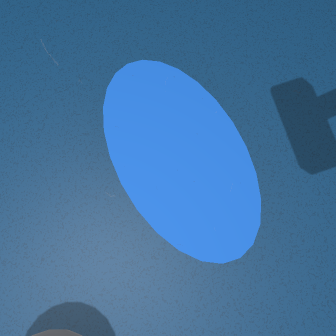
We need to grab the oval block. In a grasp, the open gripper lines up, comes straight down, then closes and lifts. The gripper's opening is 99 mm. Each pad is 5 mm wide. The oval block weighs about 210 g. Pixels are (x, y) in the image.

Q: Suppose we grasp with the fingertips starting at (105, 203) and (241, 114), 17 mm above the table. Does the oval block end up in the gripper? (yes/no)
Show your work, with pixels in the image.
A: Way in: clear.
The fingers overlap it by 18 mm from their tips.
Width at the pads: 69 mm
Once gripped, the pads press on it head-on.
Weight: about 210 g
Center of mass: (177, 156), 1 mm horizontally from the middle of where it's gripped
The pads can hold that.
Answer: yes
